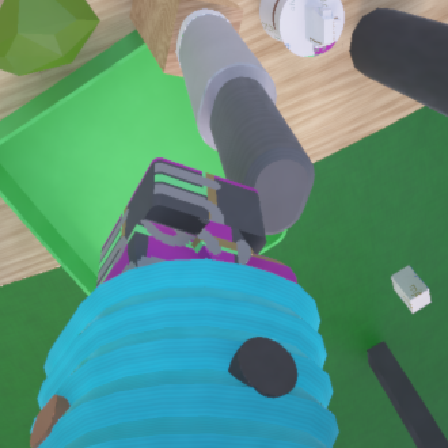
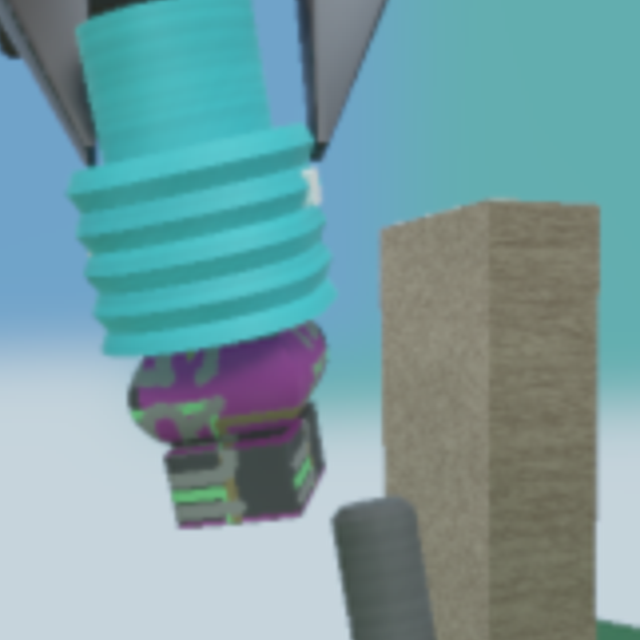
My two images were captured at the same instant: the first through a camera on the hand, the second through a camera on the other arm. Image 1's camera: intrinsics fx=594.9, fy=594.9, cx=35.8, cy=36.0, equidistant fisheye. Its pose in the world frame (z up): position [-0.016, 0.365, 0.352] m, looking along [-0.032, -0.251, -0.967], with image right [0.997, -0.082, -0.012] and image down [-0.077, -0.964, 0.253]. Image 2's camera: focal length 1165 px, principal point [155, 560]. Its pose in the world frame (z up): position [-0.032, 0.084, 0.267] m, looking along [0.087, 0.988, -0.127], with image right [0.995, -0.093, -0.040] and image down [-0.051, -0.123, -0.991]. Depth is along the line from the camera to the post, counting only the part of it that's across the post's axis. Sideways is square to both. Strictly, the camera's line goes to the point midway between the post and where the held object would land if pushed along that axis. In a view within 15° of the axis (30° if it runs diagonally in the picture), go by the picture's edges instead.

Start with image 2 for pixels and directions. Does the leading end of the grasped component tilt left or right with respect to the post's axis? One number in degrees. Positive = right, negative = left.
0
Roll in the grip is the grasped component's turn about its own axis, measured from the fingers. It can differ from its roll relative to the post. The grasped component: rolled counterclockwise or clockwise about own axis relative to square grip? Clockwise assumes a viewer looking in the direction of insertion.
Clockwise
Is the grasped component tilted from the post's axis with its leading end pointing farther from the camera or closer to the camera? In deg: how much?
13° farther
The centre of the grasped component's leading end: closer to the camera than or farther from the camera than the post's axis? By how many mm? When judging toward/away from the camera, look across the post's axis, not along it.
6.7 mm closer
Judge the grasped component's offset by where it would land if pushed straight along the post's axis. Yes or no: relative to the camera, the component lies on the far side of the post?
No
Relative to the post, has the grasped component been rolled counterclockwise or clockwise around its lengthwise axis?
Clockwise
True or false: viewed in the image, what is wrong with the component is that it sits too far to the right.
False
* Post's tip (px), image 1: [277, 197]
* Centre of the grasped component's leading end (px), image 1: [177, 223]
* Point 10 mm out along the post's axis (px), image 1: [288, 220]
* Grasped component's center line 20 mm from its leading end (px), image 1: [177, 298]
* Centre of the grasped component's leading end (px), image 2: [254, 498]
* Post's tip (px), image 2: [370, 502]
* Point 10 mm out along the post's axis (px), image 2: [362, 450]
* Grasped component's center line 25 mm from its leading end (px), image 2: [230, 367]
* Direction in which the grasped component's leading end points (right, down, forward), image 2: [0.20, 0.92, 0.32]
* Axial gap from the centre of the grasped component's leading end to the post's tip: 5.0 mm
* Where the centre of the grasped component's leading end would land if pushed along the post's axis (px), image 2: [259, 524]
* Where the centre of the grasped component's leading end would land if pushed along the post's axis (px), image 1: [175, 211]
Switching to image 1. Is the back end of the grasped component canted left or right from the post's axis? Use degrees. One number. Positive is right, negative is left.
-6
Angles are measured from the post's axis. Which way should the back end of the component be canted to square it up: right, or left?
It should be canted right.
